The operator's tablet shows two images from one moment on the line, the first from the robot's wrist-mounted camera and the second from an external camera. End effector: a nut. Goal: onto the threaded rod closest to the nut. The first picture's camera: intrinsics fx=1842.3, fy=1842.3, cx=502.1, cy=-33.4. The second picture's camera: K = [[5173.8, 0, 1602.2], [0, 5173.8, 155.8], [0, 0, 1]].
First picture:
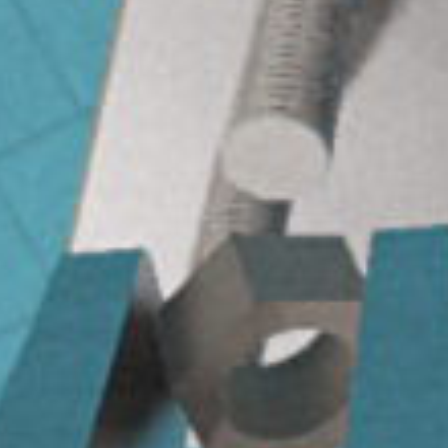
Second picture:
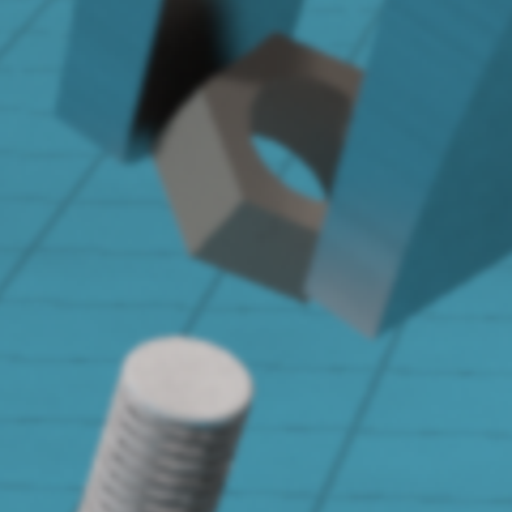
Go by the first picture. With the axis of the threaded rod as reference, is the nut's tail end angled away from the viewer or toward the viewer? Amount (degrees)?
Toward, 5 deg

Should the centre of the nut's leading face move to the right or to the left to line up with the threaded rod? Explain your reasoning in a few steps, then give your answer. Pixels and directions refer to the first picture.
Leading end at (264, 312), threaded rod at (275, 159)
Gap along the axis ≈ 19.1 mm
Pushed straight on, it lands at (292, 162)
Its miss has a component of 17.0 px to the right
Scale that way ≈ 11.47 px/mm
Offset = 17.0 / 11.47 = 1.5 mm
So: Left

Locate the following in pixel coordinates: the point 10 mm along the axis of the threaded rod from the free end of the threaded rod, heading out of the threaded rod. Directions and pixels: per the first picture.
(260, 234)

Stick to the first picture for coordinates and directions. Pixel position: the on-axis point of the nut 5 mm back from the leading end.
(280, 354)

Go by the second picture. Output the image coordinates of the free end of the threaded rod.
(190, 377)

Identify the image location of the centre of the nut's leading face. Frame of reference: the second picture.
(261, 197)

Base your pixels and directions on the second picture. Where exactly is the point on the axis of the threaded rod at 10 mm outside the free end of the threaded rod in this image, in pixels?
(221, 278)

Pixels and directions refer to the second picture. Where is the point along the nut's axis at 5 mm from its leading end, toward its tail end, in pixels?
(294, 163)

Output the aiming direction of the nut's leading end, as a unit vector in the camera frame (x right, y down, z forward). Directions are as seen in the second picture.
[-0.63, 0.51, 0.59]

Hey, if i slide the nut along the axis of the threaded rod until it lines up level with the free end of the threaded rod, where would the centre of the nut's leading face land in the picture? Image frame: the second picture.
(200, 390)

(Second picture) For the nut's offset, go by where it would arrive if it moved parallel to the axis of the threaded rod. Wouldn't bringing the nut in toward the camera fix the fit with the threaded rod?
No
